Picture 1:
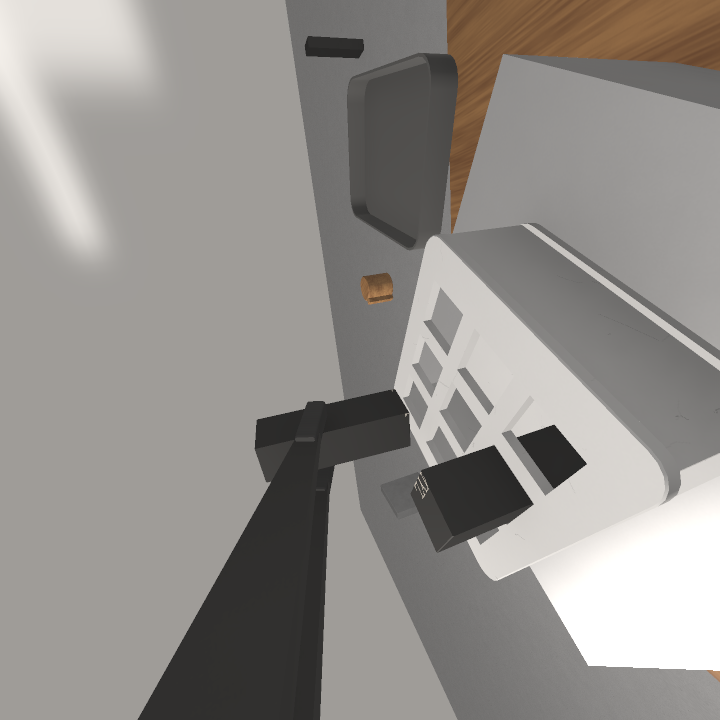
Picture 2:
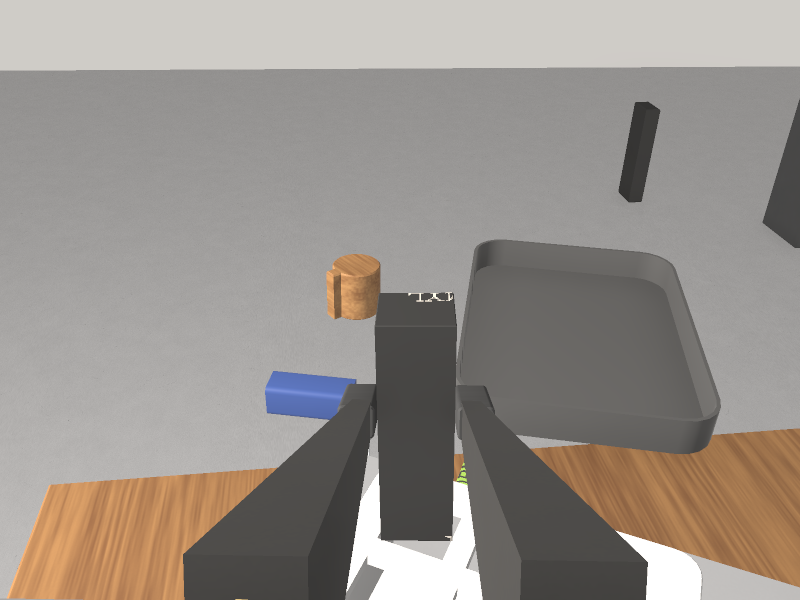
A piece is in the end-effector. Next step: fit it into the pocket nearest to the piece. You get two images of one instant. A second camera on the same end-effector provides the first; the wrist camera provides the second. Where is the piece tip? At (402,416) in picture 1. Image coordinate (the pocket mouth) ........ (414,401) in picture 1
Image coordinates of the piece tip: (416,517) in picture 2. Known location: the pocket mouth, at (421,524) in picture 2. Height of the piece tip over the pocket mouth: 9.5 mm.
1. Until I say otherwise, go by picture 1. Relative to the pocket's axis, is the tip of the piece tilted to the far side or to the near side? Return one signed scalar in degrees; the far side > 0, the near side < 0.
-6

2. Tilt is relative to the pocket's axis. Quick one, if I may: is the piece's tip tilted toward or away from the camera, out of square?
Toward

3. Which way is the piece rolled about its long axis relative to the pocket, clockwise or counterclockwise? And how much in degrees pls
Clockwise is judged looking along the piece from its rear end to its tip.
Counterclockwise, 21°

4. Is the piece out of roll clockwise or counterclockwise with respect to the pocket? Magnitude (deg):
Counterclockwise, 21°

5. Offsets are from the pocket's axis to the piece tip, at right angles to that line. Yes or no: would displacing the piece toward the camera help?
No

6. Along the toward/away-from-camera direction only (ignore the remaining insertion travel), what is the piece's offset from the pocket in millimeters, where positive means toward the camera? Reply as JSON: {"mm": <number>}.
{"mm": 3.4}

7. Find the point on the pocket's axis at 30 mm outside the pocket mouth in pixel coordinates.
(358,417)

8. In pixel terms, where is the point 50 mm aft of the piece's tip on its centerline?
(299,441)

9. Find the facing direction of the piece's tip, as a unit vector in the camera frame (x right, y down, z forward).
[0.97, -0.20, 0.16]

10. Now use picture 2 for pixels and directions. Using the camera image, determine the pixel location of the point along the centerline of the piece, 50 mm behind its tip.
(416,368)

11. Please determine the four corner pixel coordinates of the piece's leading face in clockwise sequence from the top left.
(384,494), (449,494), (452,541), (380,541)

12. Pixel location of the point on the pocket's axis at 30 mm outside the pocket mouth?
(426,450)

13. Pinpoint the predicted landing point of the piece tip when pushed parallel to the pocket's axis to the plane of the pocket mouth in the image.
(415,539)

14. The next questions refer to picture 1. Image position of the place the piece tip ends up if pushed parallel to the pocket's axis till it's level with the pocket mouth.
(420,411)

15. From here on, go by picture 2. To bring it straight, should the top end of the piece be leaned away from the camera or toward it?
Lean it 6 degrees toward the camera.

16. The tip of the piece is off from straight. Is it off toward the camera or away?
toward

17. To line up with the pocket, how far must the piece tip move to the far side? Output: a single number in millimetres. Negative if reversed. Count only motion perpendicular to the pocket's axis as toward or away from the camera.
6.1

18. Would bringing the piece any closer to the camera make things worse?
Yes

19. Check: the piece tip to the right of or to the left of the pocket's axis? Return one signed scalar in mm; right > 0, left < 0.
-1.7

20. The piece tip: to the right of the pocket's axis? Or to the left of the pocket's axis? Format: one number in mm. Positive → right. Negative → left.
-1.7

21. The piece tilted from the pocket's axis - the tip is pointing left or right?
Right

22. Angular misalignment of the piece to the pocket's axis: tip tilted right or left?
Right
